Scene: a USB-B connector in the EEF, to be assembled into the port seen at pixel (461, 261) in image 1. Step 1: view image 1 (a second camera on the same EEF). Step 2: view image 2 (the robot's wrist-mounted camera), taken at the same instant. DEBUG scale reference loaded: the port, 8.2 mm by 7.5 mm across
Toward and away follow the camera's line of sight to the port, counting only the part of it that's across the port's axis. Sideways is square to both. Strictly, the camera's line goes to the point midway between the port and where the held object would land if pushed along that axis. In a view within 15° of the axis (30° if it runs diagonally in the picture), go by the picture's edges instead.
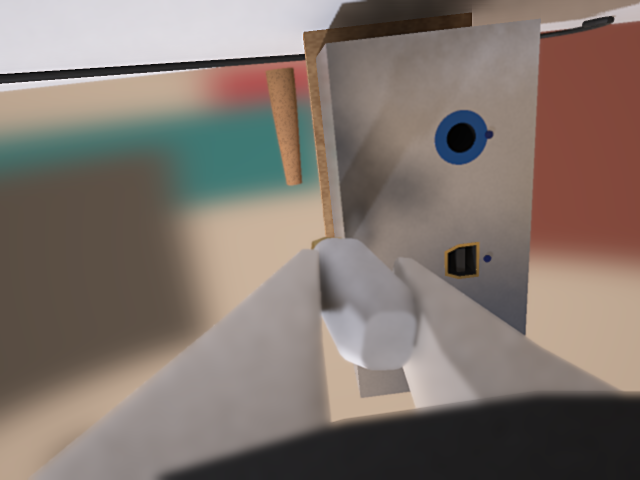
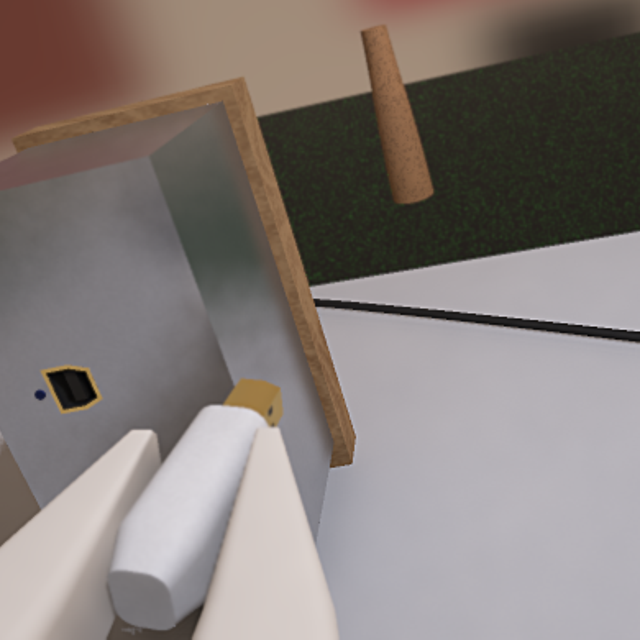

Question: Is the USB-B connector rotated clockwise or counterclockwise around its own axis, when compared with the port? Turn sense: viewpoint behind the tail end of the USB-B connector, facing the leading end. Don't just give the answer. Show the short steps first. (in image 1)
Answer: Across its leading end, its midline runs from (310, 252) to (339, 252)
Matched to the port, that would run from (310, 255) to (339, 249)
So it's rolled about 12° clockwise
Final answer: clockwise
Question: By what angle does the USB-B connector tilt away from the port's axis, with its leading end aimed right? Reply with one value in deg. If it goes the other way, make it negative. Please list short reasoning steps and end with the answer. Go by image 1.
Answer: Leading end at (325, 252)
30 mm back along its center line: (362, 305)
If it were straight, that would be at (336, 310)
The difference has a component of 24.8 px right
At about 5.46 px/mm, that's 24.8 / 5.46 = 4.5 mm
Its tail end leans asin(4.5 / 30) = 9° that way, so its leading end points left
Final answer: -9
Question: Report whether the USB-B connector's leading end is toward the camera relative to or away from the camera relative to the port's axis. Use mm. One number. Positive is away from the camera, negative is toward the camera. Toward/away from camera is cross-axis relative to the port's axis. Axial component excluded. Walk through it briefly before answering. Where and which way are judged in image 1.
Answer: Image 1: leading end at (325, 252), port at (461, 261)
Image 2: leading end at (263, 397), port at (73, 387)
Let g be the gap along the axis, d the offset away from image 1's camera, and s the offset to the right in image 1
s ≈ -28.0 mm
In image 1 it looks -23.2 mm out along the axis: 0.5 g + 0.84 d + 0.2 s = -23.2
In image 2 it looks -16.0 mm out along the axis: 0.66 g - 0.14 d + 0.74 s = -16.0
Solving: g = 2.4 mm, d = -22.4 mm
Final answer: -22.4
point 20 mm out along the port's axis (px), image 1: (495, 295)
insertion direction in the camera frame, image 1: [-0.06, -0.32, 0.95]
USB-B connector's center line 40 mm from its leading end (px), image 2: (153, 581)
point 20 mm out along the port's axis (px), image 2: (16, 458)
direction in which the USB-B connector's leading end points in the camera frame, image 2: [0.19, -0.41, 0.89]
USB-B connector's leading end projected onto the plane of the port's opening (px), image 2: (265, 390)
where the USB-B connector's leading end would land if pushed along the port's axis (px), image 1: (324, 249)
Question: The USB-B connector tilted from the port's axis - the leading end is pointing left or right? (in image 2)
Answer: right
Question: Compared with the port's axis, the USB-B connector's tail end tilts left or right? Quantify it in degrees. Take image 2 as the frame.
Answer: left, 6°
